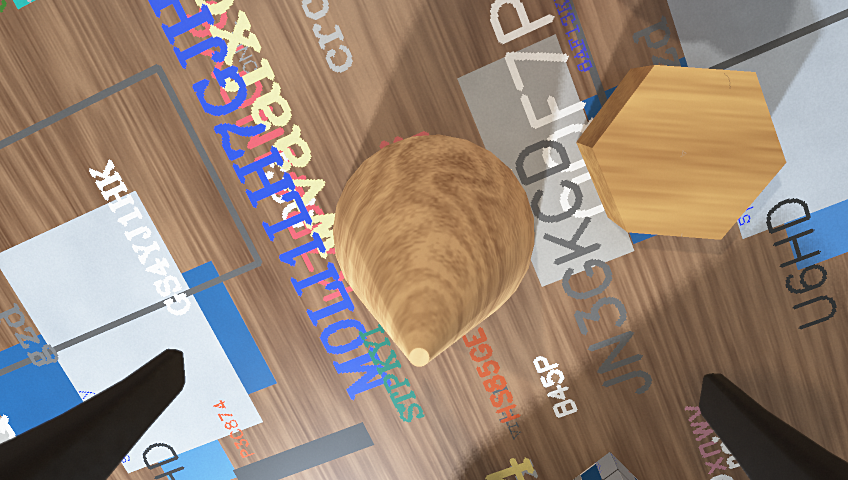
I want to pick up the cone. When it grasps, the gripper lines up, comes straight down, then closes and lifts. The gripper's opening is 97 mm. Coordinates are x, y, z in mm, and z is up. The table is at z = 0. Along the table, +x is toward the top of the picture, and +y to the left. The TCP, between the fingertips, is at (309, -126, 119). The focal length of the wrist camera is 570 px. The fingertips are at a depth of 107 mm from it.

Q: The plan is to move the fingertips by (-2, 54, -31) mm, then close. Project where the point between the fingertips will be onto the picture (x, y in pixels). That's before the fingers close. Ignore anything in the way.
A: (220, 321)

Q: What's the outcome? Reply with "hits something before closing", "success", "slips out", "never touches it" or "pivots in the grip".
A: hits something before closing

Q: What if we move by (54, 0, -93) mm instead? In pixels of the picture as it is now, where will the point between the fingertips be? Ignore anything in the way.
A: (444, 90)

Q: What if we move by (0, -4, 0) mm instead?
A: (457, 379)
